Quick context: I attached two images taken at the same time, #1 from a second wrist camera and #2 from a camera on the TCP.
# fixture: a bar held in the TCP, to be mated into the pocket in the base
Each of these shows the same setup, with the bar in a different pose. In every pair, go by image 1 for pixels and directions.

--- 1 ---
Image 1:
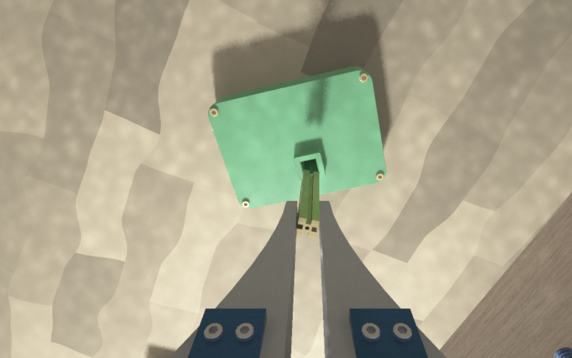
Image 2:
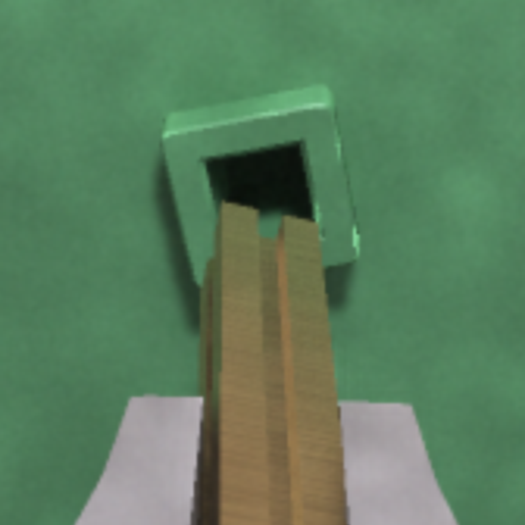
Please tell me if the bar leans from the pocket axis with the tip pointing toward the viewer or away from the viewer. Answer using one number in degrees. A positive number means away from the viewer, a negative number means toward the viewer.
+2

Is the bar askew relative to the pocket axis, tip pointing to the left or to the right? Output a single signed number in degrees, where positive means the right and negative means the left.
+2

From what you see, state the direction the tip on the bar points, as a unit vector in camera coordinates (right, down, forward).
[0.03, -0.34, 0.94]

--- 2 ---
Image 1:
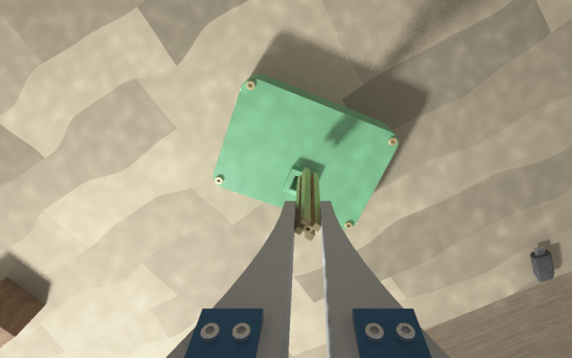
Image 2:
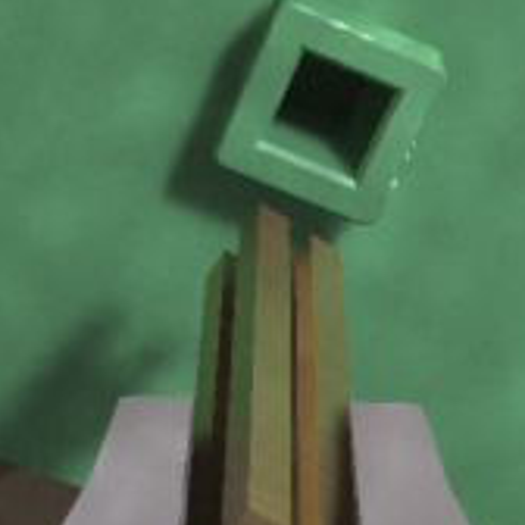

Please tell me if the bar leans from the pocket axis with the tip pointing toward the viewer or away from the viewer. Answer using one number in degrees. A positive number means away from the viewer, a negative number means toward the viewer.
0

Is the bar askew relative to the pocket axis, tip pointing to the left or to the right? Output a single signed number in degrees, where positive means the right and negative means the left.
0

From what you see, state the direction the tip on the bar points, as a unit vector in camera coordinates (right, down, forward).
[0.00, -0.37, 0.93]

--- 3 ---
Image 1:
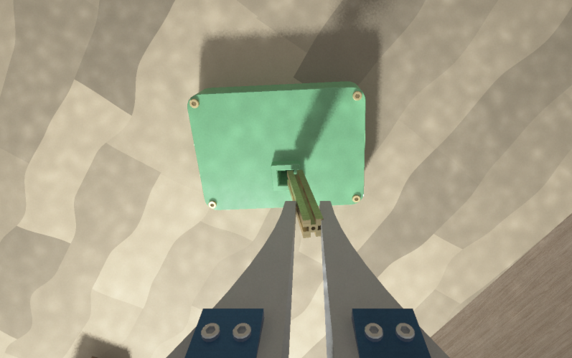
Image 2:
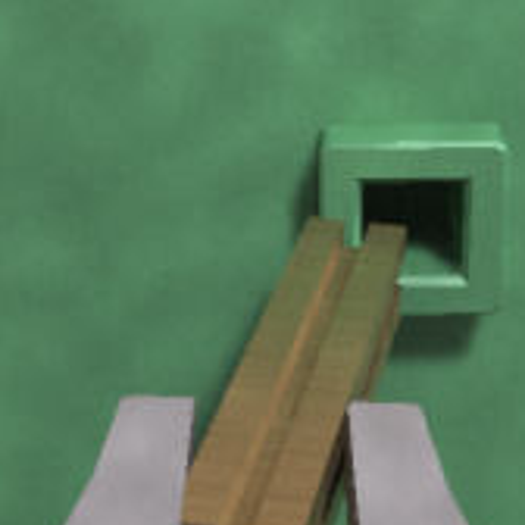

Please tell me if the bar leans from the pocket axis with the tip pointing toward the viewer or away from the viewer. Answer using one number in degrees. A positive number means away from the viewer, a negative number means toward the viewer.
+2

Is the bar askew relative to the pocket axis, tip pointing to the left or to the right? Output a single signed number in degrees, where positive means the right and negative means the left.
-11

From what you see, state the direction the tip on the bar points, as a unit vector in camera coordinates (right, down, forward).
[-0.19, -0.35, 0.92]

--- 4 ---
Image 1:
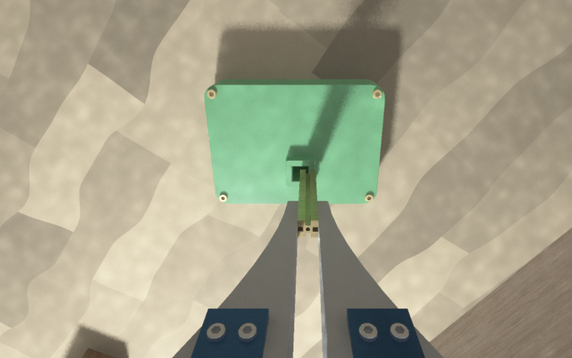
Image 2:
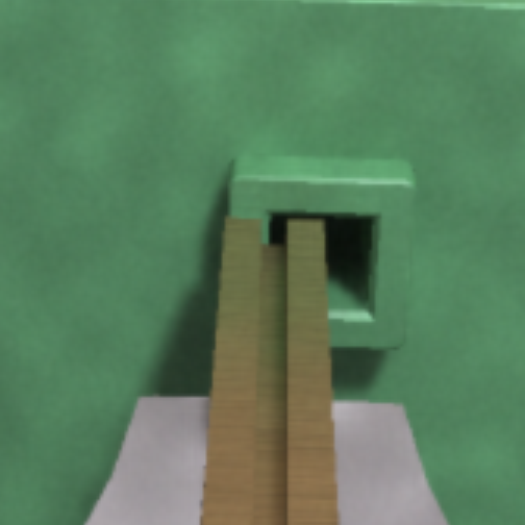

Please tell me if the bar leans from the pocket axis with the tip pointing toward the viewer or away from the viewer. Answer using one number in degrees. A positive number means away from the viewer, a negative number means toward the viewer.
0

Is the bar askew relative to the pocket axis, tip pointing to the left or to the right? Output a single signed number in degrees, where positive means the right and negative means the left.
0

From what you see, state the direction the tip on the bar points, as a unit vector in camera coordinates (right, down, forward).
[0.00, -0.37, 0.93]

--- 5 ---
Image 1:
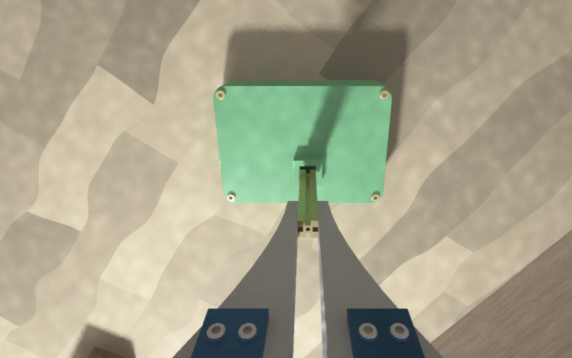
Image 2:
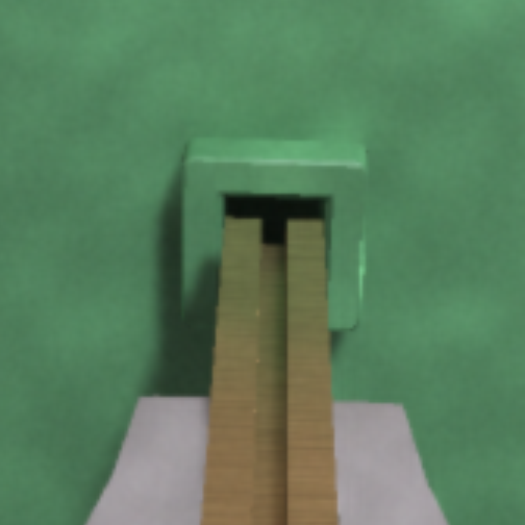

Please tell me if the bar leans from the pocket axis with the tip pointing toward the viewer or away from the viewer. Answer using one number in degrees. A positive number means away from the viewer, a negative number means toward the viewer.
0

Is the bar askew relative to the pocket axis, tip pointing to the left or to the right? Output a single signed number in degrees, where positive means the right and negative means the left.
0

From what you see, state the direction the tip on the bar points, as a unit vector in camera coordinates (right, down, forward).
[0.00, -0.37, 0.93]
